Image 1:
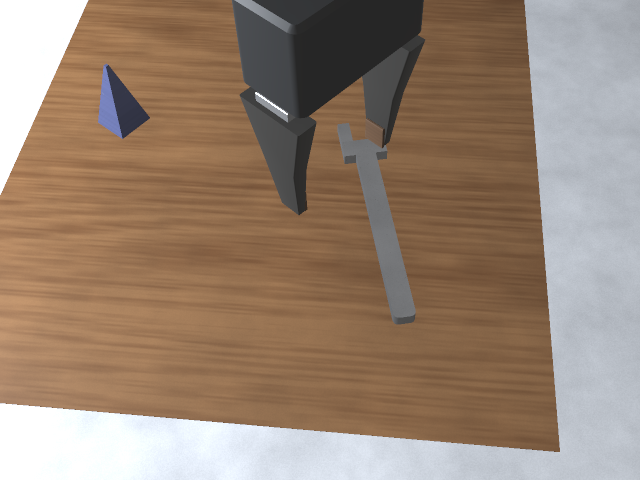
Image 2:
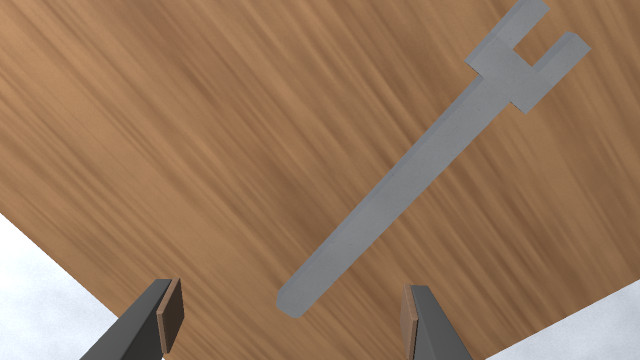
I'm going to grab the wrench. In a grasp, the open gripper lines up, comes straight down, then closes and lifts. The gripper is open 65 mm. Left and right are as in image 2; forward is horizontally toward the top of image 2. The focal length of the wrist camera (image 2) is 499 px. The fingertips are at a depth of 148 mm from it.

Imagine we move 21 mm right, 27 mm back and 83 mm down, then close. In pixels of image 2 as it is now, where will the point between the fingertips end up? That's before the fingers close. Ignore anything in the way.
(351, 239)

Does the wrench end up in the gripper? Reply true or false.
true
